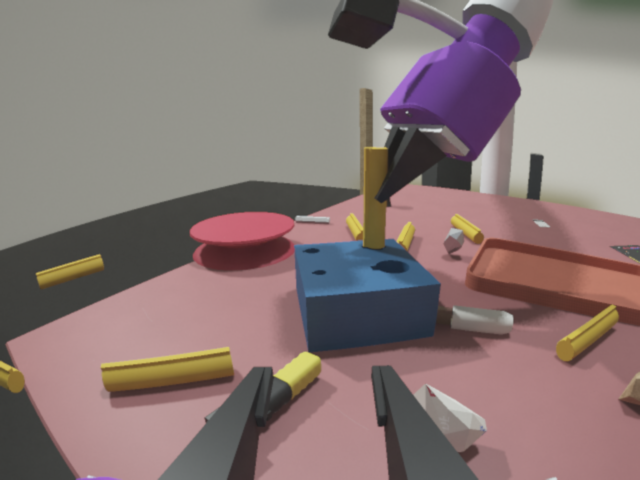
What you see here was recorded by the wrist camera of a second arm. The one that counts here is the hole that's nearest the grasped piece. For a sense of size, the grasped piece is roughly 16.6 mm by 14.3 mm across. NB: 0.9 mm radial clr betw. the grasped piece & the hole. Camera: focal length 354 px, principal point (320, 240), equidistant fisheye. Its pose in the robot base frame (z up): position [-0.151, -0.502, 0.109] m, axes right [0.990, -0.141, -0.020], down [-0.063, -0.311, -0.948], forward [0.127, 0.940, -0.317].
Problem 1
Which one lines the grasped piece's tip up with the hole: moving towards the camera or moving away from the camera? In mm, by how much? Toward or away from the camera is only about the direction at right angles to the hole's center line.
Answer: Hard to tell from this view: somewhere between 7 mm towards and 3 mm away. A closer look or another angle would help.

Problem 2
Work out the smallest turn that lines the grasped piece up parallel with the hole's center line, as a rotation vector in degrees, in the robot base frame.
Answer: [0, 0, 0]

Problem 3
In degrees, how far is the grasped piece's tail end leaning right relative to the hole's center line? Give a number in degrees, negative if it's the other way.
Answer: 0

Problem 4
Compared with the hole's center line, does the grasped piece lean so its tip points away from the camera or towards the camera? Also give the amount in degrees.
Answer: 0°

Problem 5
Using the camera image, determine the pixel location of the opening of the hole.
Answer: (375, 246)

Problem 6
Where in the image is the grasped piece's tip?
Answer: (375, 245)

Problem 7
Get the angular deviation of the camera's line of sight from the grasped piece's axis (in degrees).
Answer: 71

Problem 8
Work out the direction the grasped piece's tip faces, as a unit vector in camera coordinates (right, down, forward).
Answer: [0.02, 0.95, 0.32]

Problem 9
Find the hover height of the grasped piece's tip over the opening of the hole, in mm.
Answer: 1
